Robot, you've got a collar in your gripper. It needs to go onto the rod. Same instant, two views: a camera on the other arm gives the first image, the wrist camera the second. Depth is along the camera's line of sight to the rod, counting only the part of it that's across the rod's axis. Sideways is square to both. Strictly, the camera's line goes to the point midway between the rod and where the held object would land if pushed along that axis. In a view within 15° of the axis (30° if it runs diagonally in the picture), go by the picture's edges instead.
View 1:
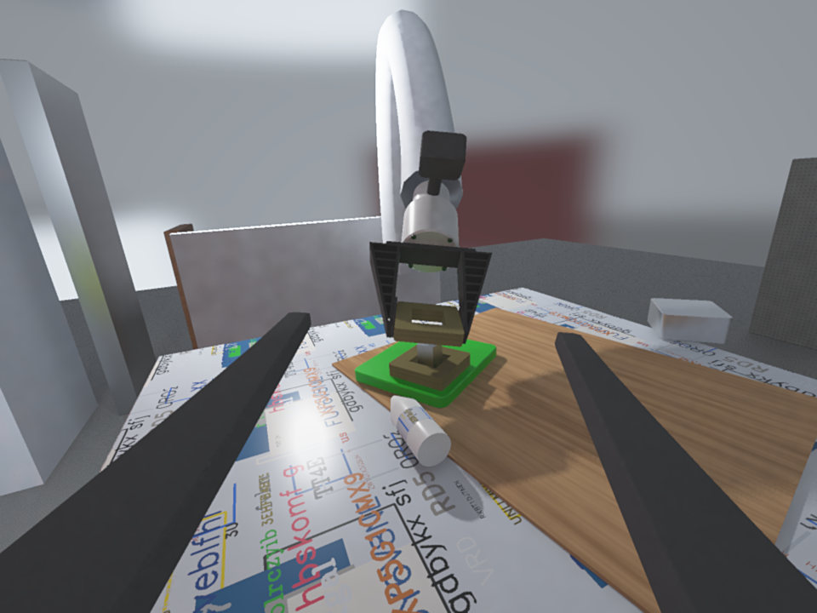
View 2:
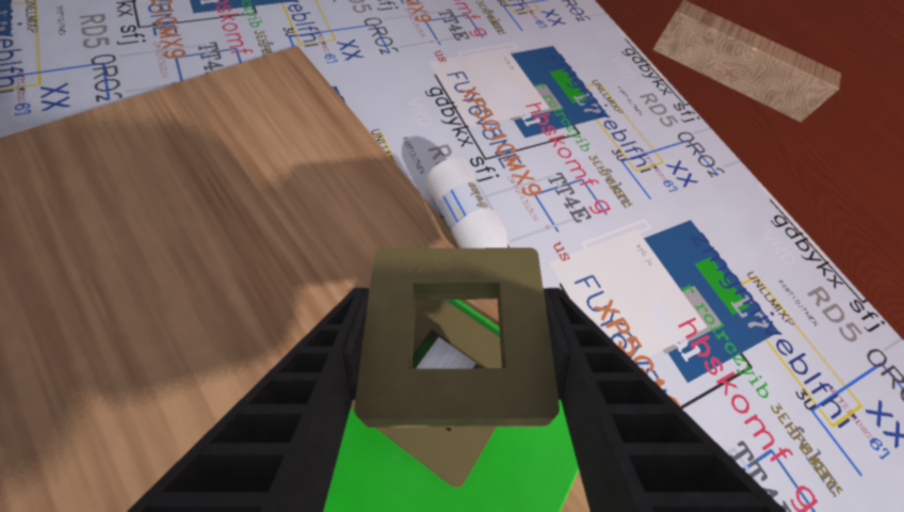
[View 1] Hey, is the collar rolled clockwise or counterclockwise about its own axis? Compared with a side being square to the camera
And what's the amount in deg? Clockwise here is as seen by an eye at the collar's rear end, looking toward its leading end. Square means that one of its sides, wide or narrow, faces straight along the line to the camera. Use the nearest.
5° counterclockwise

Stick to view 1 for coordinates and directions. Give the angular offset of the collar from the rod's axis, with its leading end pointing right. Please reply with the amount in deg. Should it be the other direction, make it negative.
-8

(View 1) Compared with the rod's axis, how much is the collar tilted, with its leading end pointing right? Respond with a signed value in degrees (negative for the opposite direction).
-8

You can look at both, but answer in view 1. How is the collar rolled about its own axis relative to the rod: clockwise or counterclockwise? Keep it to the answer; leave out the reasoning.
Counterclockwise

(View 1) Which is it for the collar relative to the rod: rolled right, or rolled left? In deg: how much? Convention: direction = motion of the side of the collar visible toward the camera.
34° right

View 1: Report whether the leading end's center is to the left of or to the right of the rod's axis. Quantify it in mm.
1.9 mm left

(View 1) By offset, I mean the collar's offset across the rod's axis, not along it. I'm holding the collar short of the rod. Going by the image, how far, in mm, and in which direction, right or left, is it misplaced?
1.9 mm, left

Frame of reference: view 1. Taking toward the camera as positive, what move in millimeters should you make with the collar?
-6.2 mm

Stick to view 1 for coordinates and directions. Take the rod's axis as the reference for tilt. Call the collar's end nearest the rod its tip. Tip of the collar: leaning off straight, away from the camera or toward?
Away
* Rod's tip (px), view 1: (429, 342)
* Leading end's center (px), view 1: (426, 328)
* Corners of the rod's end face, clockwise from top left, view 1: (416, 344), (426, 337), (442, 341), (432, 347)
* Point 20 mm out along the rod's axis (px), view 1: (428, 320)
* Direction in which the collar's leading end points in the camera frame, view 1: [-0.09, 0.91, 0.40]
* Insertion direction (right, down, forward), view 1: [0.05, 0.95, 0.31]
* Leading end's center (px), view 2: (456, 337)
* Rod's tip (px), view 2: (444, 368)
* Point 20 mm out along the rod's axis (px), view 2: (451, 353)
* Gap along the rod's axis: 15.6 mm
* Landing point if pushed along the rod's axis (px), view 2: (450, 350)
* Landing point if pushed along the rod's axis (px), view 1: (427, 345)
